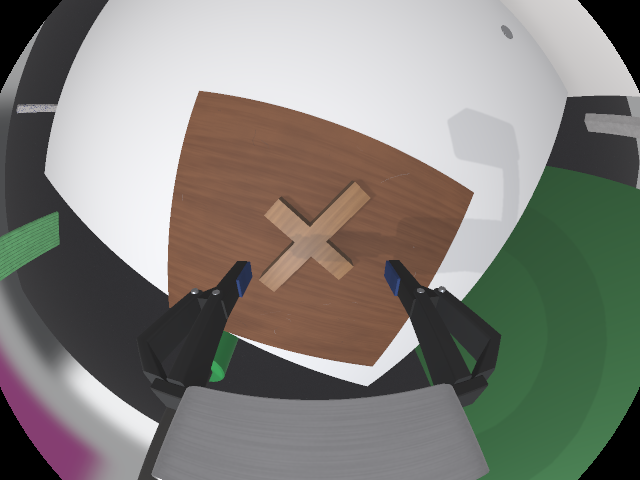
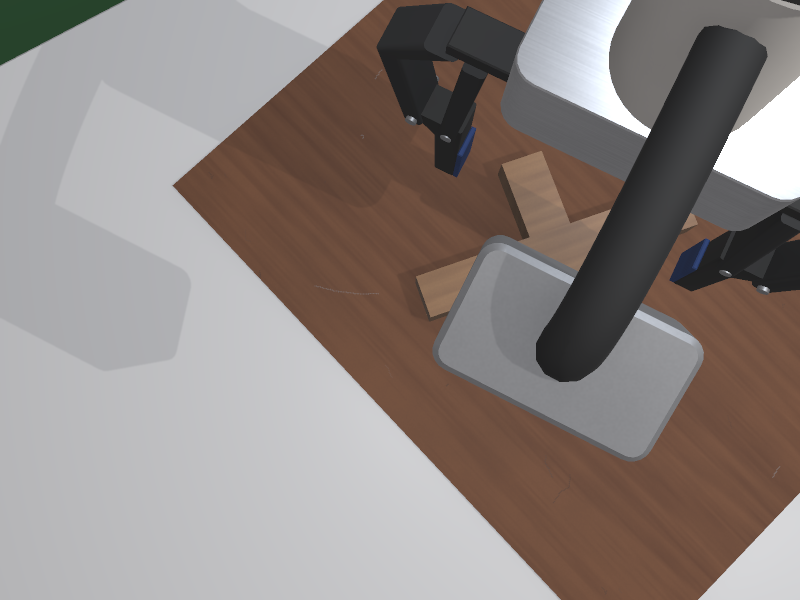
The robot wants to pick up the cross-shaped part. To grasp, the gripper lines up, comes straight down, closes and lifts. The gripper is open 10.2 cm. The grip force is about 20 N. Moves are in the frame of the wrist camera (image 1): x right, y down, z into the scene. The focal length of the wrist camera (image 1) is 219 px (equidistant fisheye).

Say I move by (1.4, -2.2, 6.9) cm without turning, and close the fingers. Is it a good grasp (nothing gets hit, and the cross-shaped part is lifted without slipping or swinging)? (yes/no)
yes
